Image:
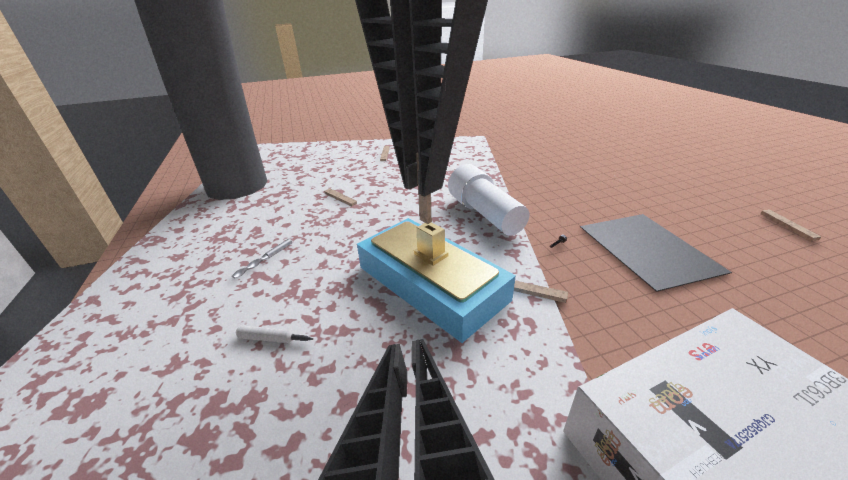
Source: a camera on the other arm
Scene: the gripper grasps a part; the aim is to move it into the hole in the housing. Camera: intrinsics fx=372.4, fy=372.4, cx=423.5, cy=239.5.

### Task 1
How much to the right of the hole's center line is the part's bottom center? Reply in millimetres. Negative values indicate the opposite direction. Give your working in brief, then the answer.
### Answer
Bottom at (425, 221), hole at (430, 228)
Gap along the axis ≈ 8.2 mm
Pushed straight in, it lands at (425, 231)
Its miss has a component of 4.5 px to the left
Scale that way ≈ 1.38 px/mm
Offset = 4.5 / 1.38 = 3.3 mm
Final answer: -3.3

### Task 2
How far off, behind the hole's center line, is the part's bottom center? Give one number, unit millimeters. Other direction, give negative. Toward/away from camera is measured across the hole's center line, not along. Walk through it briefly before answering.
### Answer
Bottom at (425, 221), hole at (430, 228)
Gap along the axis ≈ 8.2 mm
Pushed straight in, it lands at (425, 231)
Its miss has a component of 3.2 px toward the viewer
Scale that way ≈ 0.75 px/mm
Offset = 3.2 / 0.75 = 4.3 mm
Final answer: -4.3
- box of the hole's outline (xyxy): [424, 224, 436, 231]
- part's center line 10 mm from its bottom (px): (425, 209)
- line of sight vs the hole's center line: 57°
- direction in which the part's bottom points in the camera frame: [0.03, 0.82, 0.57]
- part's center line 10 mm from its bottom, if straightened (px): (425, 209)
